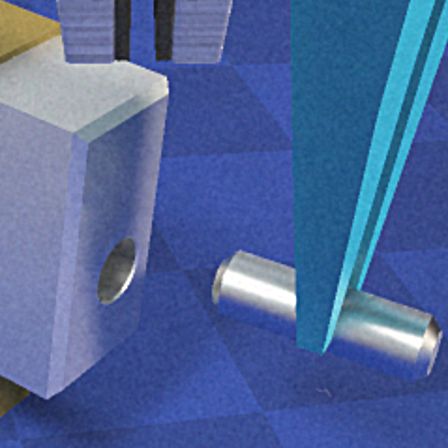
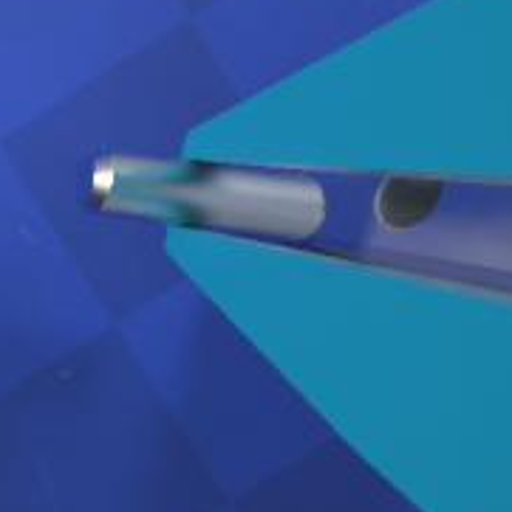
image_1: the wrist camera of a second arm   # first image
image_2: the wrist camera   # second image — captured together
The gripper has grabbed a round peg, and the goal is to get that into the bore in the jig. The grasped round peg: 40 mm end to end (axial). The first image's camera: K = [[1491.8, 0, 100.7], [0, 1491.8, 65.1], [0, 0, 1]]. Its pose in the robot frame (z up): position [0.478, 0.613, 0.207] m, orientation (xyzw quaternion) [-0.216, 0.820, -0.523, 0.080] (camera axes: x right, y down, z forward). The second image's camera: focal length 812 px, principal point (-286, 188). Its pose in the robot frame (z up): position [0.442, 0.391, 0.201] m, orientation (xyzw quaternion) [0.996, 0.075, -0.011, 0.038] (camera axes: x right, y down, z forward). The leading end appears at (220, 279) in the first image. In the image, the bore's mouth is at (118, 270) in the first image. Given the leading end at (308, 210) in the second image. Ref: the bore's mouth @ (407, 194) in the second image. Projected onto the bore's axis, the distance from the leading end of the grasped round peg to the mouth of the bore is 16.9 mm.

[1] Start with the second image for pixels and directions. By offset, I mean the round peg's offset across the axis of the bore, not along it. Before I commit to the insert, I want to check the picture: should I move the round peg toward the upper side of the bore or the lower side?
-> Move it toward the upper side in the picture.
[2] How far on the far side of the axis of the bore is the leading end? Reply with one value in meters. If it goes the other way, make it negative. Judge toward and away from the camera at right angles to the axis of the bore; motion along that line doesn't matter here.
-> -0.003
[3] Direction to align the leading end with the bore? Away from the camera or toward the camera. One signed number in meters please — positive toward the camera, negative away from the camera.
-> -0.003
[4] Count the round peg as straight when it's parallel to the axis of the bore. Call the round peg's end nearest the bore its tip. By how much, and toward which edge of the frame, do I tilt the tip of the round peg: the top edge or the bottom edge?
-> 9° toward the bottom edge
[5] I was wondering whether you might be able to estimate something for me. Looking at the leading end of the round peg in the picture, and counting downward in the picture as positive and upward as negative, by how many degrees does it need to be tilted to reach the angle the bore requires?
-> +9°
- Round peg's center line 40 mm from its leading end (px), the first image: (433, 351)
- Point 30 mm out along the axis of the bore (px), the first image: (259, 336)
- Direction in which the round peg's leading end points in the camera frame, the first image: [-0.90, -0.27, 0.35]
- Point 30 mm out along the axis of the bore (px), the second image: (248, 145)
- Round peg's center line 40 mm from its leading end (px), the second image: (86, 178)
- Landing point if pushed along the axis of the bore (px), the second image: (399, 238)
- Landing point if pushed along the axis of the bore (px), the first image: (143, 244)
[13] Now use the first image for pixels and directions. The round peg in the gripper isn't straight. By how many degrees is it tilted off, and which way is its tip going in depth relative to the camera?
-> 7°, tip toward the camera
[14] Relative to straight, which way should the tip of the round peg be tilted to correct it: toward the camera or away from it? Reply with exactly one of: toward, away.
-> away
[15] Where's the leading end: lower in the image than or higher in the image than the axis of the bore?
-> Higher
